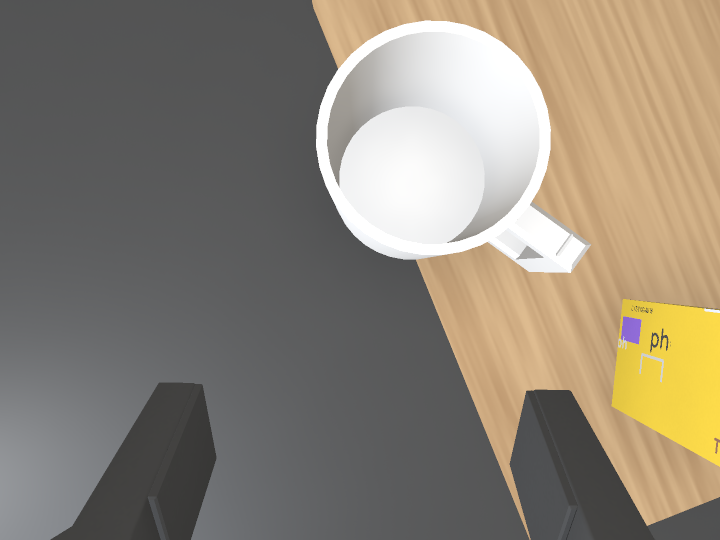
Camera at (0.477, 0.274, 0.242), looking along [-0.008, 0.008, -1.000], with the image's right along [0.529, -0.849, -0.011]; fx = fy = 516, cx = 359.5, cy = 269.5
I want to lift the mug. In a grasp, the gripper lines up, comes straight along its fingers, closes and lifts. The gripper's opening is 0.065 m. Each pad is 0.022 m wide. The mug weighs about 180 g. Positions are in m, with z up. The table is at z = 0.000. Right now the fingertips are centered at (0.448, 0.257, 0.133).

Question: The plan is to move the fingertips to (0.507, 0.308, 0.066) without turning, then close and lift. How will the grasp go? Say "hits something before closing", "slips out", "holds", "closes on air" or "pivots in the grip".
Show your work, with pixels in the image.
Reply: Open fingertips: (232, 139) and (423, 141)
Their height above the table: 0.066 m
Way in: clear.
The fingers overlap it by 0.020 m from their tips.
Width at the pads: 0.007 m
Once gripped, the pads press on it about 15° from head-on.
Weight: about 180 g
Center of mass: (430, 175)
The pads can hold that.
Answer: holds
